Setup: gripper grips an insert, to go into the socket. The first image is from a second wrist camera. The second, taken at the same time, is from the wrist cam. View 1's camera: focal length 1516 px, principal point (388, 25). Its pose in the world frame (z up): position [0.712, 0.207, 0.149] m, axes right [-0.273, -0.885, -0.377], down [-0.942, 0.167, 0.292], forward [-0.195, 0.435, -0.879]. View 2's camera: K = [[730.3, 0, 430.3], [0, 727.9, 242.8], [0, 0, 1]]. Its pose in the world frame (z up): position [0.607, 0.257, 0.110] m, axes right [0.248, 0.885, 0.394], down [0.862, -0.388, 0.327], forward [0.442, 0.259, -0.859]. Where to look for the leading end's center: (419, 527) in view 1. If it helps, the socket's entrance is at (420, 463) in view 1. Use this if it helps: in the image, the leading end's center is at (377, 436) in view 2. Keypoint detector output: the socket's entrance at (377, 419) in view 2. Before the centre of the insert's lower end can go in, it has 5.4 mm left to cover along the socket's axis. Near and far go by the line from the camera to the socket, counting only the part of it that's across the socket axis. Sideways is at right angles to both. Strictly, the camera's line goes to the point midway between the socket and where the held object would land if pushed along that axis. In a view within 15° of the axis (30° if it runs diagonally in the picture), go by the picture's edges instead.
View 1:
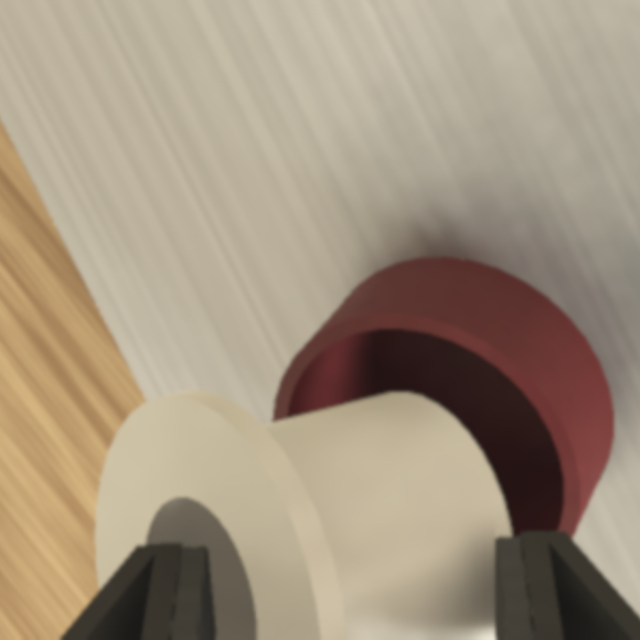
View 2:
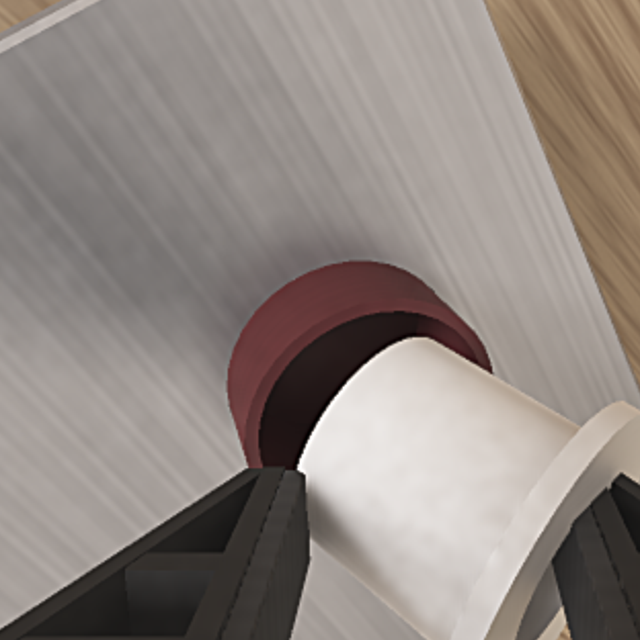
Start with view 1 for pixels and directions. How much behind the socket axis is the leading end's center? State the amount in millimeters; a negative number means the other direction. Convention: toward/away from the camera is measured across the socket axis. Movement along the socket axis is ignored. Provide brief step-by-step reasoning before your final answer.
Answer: View 1: leading end at (419, 527), socket at (420, 463)
View 2: leading end at (377, 436), socket at (377, 419)
Let g be the gap along the axis, d the offset away from view 1's camera, and s the offset to the right in view 1
s ≈ 2.6 mm
In view 1 it looks 4.0 mm out along the axis: 0.64 g + 0.77 d - 0.01 s = 4.0
In view 2 it looks 1.3 mm out along the axis: 0.62 g - 0.48 d - 0.62 s = 1.3
Solving: g = 5.3 mm, d = 0.8 mm
Final answer: 0.8

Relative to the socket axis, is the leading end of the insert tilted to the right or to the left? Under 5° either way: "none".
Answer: right

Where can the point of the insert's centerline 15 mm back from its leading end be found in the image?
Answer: (262, 579)

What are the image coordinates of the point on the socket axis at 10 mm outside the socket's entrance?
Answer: (373, 535)

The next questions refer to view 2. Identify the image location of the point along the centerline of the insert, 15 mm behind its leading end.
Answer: (508, 530)

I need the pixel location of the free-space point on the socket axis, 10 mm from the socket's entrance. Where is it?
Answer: (414, 478)

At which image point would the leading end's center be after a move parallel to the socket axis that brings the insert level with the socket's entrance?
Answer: (359, 407)

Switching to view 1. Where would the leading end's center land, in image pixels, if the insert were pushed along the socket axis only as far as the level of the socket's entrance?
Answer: (443, 489)

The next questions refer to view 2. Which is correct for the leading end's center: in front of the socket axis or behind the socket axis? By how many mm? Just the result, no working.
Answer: in front, 2.6 mm

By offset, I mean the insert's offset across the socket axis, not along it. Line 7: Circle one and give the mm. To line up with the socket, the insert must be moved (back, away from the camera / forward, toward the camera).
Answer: Back, away from the camera, 2.6 mm
